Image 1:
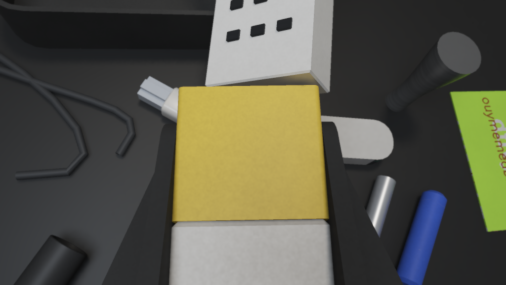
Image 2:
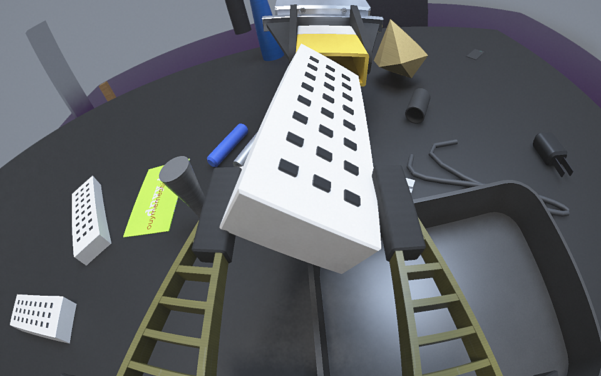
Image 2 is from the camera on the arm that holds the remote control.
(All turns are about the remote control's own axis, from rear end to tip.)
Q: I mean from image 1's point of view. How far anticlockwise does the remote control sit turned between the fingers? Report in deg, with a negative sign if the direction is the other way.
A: +30

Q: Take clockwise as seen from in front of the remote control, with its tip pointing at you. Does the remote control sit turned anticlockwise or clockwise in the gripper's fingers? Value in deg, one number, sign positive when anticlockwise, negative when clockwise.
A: +30
